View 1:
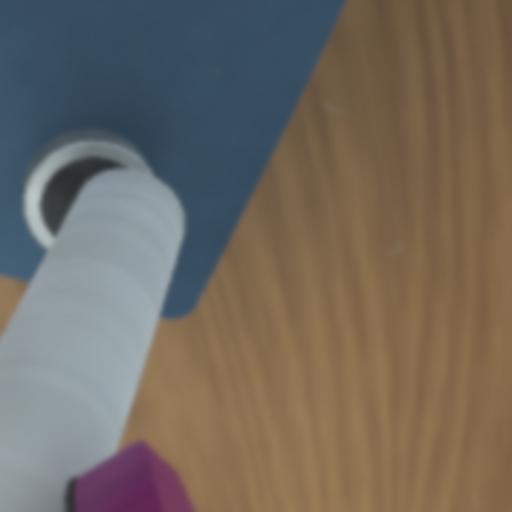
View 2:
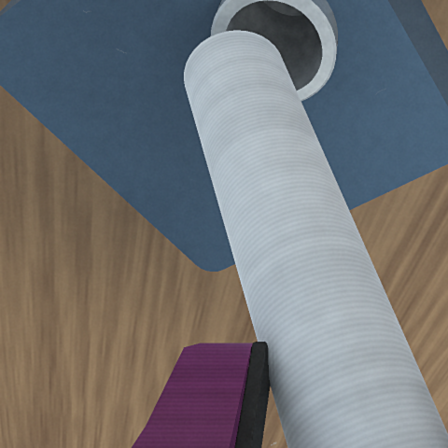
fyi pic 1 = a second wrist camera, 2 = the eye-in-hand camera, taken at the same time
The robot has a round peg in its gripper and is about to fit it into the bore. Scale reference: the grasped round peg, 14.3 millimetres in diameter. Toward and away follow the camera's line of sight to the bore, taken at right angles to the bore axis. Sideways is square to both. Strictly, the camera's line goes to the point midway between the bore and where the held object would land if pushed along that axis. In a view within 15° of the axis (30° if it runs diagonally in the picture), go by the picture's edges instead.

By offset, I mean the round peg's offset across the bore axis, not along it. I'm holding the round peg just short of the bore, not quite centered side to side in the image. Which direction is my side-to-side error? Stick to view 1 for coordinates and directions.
Rightward.
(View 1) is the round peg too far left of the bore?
no
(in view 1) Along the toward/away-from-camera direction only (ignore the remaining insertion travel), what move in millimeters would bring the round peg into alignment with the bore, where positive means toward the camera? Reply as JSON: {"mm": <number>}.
{"mm": -1}
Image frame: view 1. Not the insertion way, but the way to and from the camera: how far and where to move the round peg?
1 mm farther from the camera
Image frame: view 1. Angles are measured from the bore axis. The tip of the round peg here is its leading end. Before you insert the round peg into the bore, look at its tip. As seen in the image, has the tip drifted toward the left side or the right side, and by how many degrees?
The right side, 22 degrees
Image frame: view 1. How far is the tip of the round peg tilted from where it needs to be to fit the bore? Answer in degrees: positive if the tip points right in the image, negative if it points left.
+22°
